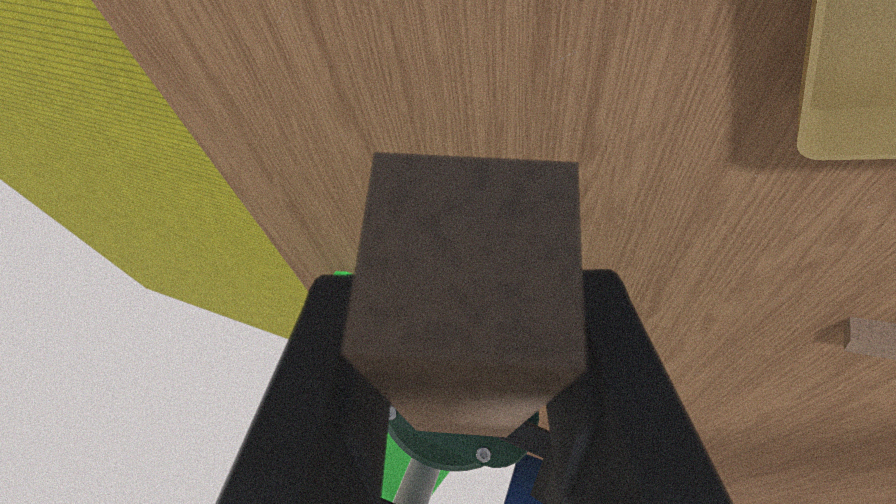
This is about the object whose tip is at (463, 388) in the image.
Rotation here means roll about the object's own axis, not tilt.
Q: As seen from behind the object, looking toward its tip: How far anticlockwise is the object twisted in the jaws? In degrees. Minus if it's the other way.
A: -5

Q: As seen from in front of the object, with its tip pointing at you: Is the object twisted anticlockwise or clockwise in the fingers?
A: anticlockwise

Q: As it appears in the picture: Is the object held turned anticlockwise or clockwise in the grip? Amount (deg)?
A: clockwise, 5 degrees
